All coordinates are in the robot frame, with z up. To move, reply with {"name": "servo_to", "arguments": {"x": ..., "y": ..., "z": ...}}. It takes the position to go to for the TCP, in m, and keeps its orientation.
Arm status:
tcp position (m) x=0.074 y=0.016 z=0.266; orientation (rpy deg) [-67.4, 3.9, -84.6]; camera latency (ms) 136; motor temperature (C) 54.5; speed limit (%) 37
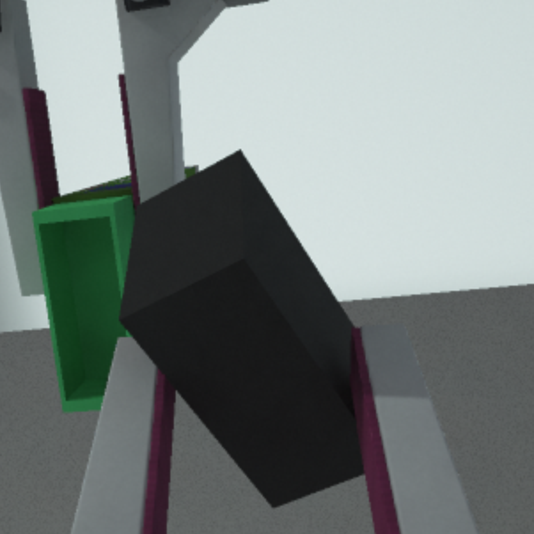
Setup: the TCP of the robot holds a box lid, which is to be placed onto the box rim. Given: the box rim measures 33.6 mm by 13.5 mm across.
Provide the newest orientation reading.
[-67.4, 3.9, -84.6]
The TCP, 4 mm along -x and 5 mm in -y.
{"name": "servo_to", "arguments": {"x": 0.070, "y": 0.011, "z": 0.266}}
